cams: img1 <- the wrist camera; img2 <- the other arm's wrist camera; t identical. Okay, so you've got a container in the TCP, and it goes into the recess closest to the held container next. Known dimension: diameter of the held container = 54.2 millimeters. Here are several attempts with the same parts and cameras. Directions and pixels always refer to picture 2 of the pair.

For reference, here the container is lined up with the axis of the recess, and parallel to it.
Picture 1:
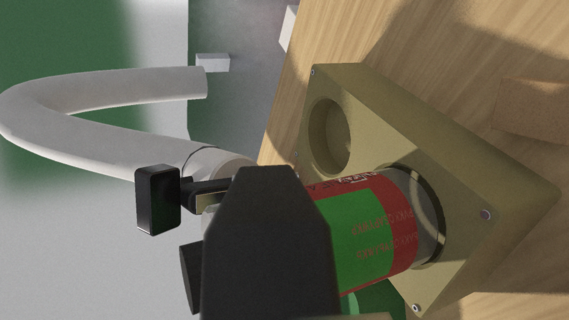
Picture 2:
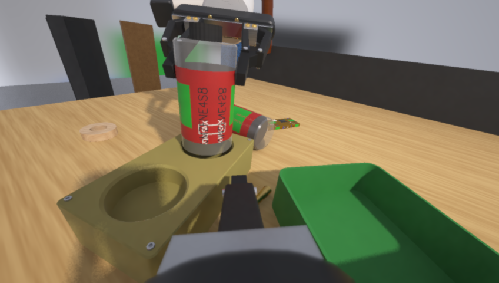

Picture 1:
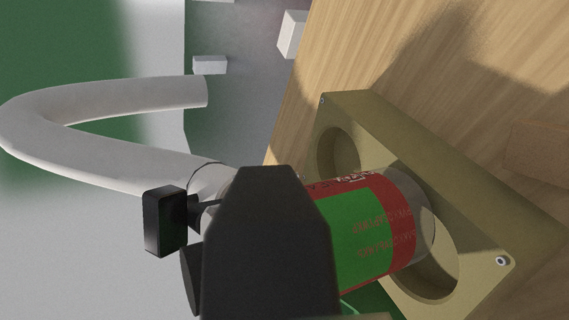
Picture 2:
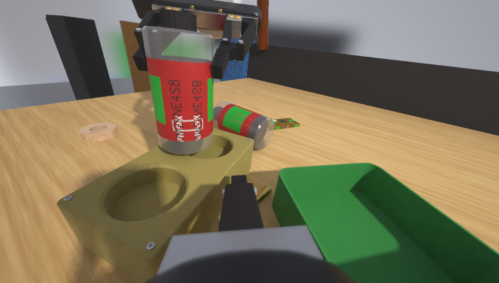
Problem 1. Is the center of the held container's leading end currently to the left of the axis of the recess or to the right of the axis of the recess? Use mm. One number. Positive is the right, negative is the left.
-22

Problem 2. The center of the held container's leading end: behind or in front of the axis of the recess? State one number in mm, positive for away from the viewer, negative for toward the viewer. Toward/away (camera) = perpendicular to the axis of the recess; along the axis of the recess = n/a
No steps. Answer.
-3

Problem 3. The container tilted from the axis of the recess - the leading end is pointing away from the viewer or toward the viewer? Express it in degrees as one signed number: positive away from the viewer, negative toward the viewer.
-1.4
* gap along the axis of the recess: 5 mm

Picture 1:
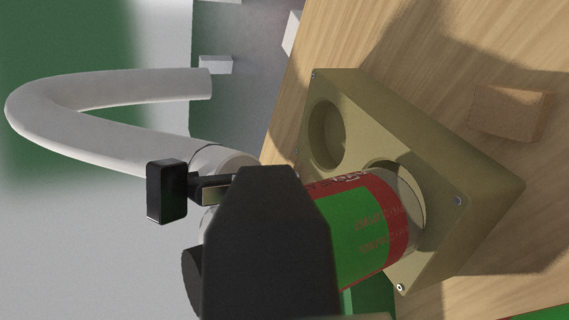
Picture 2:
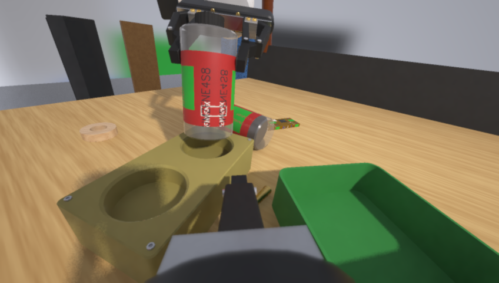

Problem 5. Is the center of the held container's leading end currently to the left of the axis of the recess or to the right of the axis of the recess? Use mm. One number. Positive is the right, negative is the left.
1

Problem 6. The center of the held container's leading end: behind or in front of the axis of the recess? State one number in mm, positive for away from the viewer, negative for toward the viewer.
8

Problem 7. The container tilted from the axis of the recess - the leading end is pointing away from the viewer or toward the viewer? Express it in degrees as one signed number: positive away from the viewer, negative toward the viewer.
-9.3
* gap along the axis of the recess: 10 mm

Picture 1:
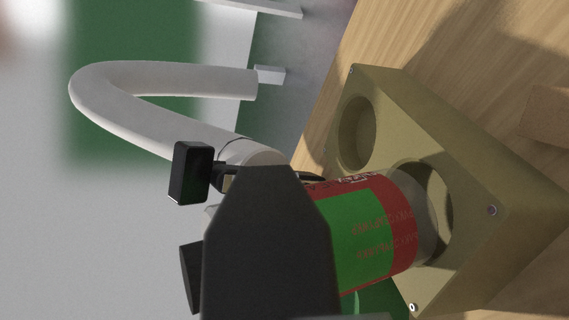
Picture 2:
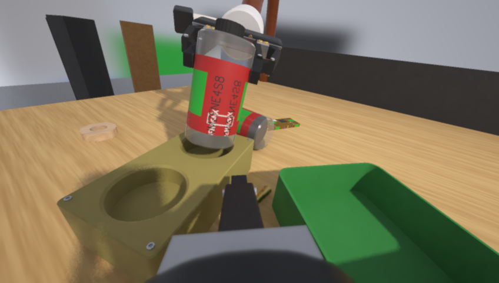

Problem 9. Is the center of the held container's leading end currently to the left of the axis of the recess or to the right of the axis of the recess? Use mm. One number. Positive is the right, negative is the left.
3

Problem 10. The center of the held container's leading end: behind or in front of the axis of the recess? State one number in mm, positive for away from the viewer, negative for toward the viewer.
-1

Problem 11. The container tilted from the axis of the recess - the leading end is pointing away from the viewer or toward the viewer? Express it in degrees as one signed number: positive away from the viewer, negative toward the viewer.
-7.8
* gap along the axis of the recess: 6 mm

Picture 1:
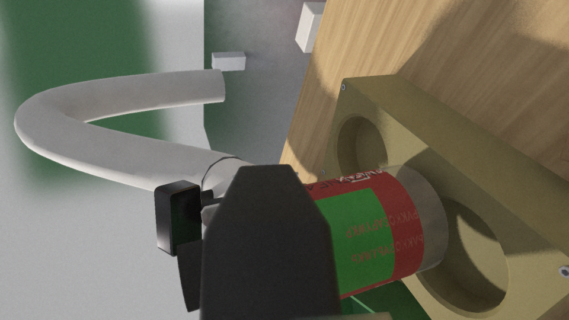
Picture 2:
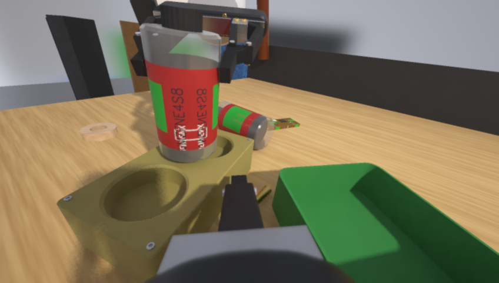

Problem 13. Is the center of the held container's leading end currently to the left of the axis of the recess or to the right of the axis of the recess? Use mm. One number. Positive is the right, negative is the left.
-19

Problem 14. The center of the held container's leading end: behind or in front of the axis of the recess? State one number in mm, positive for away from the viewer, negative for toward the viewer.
-15

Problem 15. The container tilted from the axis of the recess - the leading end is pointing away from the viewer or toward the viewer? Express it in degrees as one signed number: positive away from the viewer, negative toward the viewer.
5.0
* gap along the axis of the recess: 6 mm

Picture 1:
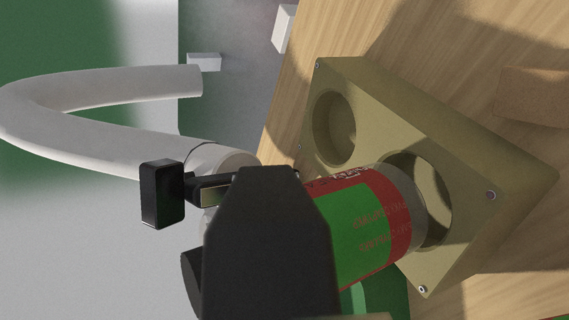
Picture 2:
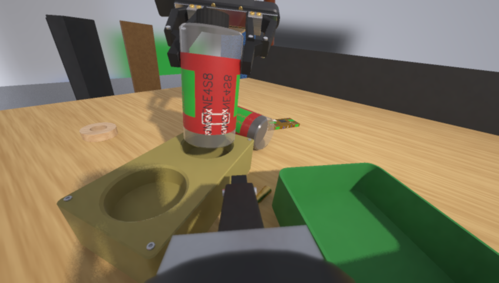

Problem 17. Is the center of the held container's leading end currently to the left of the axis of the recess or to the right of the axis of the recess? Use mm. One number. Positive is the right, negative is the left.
3

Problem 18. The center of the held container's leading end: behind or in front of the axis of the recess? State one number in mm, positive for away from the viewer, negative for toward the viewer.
-4

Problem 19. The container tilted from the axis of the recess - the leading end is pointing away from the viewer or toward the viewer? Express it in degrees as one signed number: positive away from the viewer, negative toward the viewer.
-4.8
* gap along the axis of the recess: 9 mm
